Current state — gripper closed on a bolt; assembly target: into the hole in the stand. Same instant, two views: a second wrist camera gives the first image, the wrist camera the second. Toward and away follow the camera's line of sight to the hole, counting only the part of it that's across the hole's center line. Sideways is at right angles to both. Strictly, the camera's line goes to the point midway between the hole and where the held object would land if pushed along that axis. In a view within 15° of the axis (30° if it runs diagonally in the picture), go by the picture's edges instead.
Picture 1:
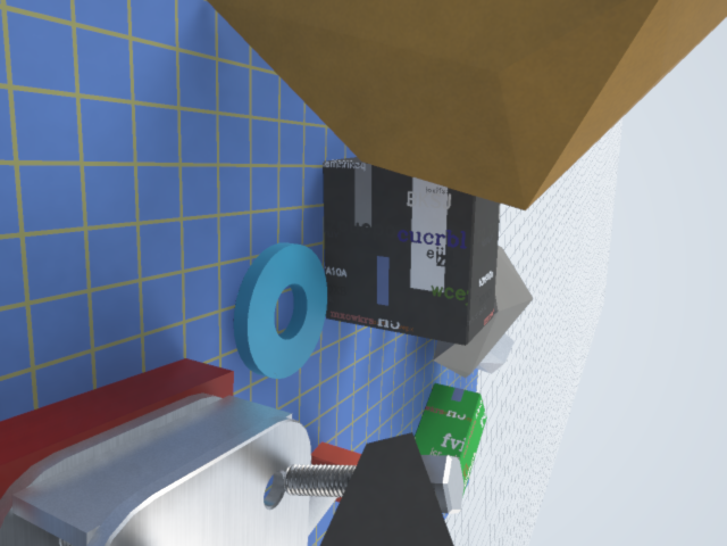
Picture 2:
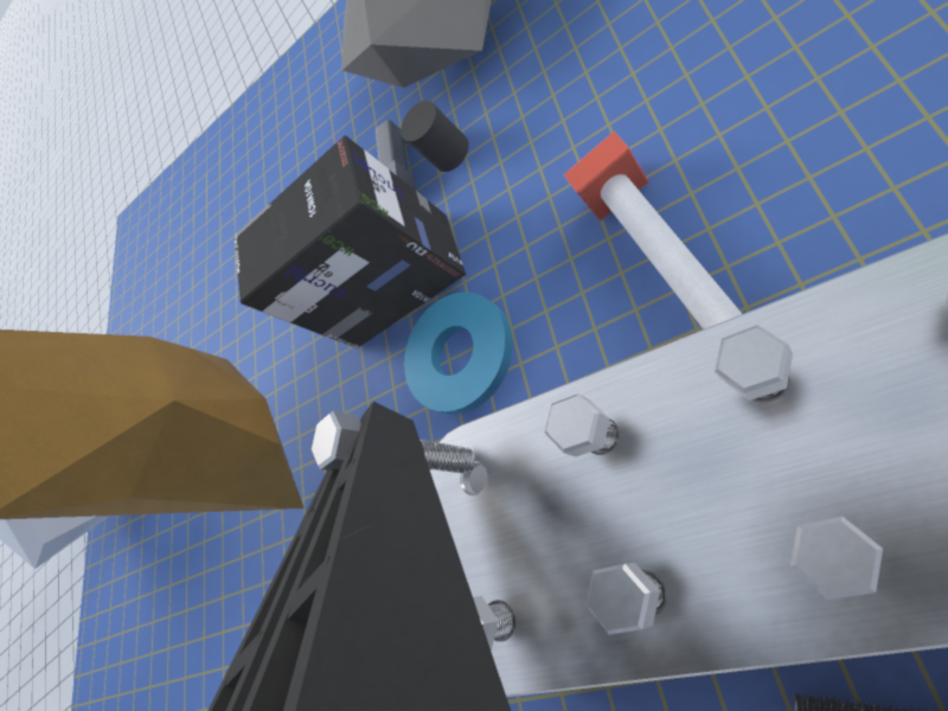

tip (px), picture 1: (291, 479)
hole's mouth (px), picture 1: (275, 489)
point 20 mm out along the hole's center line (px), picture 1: (365, 523)
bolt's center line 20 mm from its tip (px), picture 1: (381, 482)
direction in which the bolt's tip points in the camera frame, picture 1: [-0.89, 0.13, 0.43]
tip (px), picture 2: (466, 460)
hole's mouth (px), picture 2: (473, 478)
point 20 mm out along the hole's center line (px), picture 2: (415, 467)
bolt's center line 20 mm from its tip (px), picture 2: (390, 449)
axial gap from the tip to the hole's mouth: 1 mm
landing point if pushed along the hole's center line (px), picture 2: (468, 461)
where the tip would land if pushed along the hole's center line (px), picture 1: (287, 478)
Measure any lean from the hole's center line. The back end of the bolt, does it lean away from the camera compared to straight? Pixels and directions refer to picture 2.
Yes
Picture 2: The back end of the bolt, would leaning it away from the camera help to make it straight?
No
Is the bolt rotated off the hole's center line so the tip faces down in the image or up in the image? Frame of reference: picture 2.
up
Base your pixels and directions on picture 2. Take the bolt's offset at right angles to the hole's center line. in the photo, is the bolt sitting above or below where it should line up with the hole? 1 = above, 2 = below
1
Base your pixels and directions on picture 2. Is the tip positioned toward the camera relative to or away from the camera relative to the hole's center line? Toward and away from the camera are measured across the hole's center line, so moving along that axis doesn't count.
away
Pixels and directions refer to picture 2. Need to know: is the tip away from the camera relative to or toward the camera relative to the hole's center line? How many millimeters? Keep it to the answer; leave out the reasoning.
2 mm away
